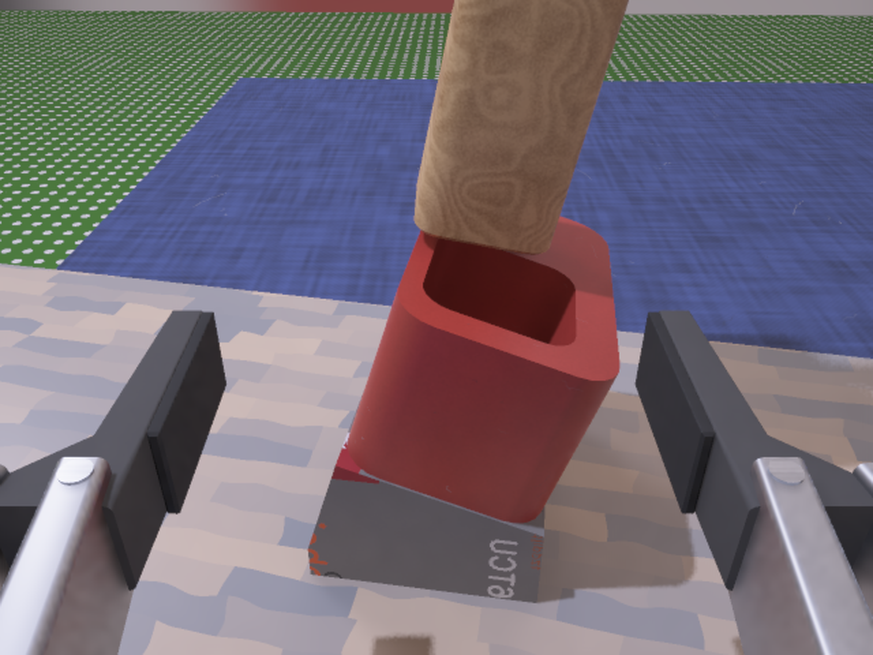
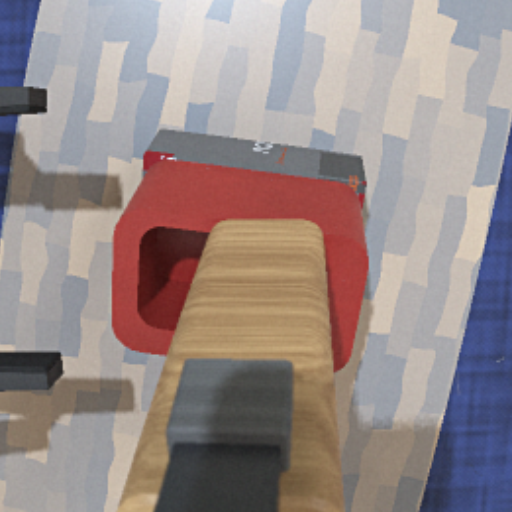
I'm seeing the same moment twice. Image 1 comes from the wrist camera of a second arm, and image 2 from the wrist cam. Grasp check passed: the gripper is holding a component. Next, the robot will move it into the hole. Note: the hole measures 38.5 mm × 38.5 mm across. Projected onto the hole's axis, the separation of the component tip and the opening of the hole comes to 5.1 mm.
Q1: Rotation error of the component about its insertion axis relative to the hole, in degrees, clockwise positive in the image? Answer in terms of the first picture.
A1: -8
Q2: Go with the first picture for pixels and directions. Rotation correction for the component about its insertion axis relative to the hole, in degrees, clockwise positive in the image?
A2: +8
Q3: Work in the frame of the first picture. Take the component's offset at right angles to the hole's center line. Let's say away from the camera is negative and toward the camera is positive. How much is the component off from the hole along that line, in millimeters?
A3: -22 mm
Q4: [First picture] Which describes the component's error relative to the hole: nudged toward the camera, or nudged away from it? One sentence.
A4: It's nudged away from the camera.
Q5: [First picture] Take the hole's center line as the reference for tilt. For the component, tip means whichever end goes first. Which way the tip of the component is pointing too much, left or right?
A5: It points too much to the right.
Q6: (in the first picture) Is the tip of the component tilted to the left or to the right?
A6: The tip is tilted to the right.
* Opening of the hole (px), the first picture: [503, 286]
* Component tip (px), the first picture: [479, 217]
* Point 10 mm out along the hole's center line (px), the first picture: [517, 252]
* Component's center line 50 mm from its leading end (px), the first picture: [528, 28]
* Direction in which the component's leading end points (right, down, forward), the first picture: [-0.20, 0.82, 0.54]
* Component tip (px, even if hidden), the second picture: [266, 272]
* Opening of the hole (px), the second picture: [194, 284]
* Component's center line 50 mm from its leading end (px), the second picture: [258, 345]
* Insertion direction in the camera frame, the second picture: [-0.05, -0.45, 0.89]
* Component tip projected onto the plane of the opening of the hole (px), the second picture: [267, 265]
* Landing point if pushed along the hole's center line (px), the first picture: [473, 233]
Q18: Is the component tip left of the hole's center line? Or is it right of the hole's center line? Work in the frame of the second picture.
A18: Right
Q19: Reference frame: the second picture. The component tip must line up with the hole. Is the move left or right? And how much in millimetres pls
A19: Left, 22 mm
